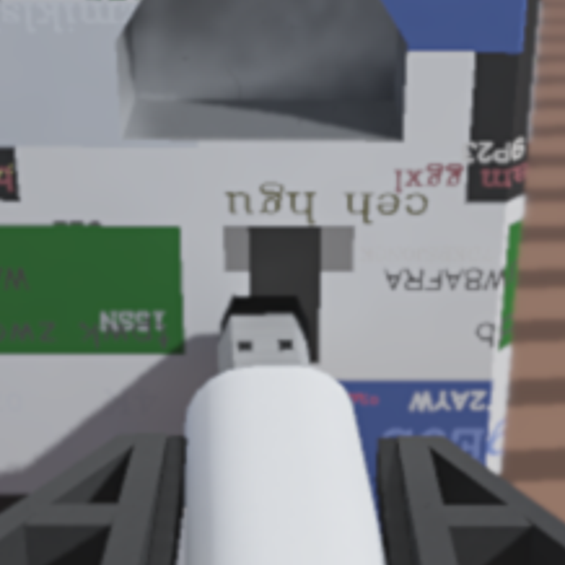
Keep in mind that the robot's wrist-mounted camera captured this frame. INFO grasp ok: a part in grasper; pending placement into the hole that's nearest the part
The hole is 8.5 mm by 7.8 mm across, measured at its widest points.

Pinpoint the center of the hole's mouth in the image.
[264, 331]
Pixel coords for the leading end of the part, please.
[261, 349]
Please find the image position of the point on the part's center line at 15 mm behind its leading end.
[271, 442]
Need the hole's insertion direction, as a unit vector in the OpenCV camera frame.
[-0.04, -0.43, 0.90]
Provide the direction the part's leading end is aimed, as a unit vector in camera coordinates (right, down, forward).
[-0.12, -0.42, 0.90]
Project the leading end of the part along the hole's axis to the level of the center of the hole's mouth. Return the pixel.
[262, 338]
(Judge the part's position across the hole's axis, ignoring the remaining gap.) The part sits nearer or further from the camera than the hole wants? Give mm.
Further, 0.8 mm.
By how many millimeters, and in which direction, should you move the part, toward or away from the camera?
0.8 mm toward the camera
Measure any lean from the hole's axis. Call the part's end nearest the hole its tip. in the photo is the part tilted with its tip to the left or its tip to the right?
left
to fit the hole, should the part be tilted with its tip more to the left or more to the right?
right
